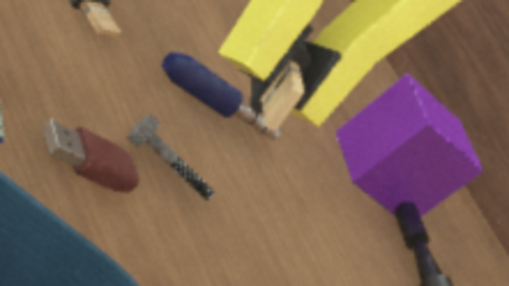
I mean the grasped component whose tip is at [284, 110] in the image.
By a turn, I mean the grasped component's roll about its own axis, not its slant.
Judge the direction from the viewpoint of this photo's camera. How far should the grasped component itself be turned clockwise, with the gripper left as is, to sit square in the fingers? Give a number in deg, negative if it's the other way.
+12
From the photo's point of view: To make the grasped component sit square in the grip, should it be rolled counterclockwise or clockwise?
clockwise
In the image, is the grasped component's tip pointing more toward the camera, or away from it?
toward
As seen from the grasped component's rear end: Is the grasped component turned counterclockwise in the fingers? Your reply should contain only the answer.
no
